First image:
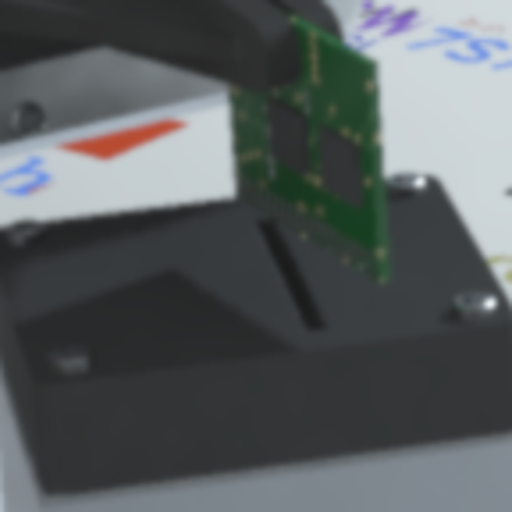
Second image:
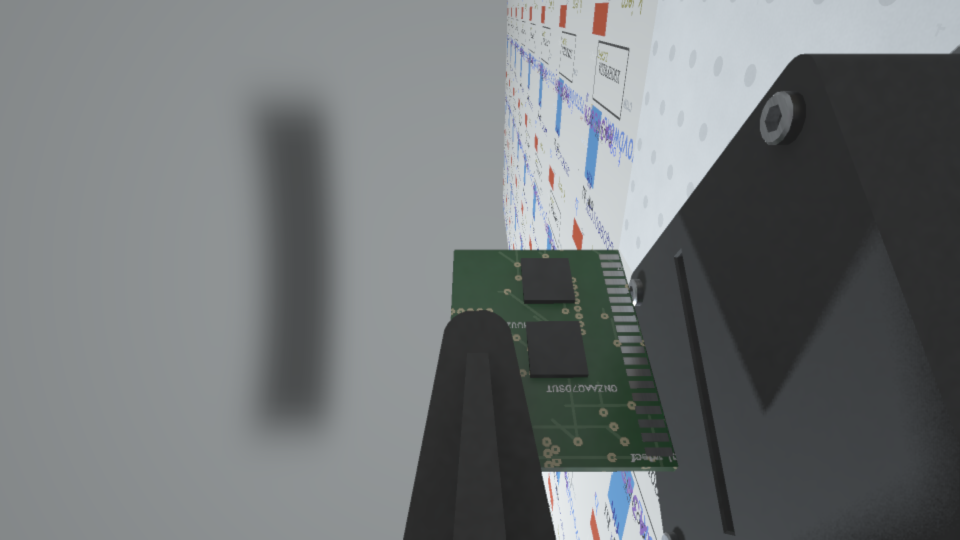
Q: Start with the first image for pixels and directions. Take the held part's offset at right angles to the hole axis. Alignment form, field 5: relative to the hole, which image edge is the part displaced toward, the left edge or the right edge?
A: Right edge
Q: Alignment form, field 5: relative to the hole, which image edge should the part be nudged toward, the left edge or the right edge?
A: Left edge
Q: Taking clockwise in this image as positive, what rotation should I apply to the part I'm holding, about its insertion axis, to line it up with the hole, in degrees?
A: +19°
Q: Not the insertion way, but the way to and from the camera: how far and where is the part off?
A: 6 mm too close to the camera
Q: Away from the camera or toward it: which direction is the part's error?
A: Toward the camera.
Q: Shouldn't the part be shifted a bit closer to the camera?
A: No
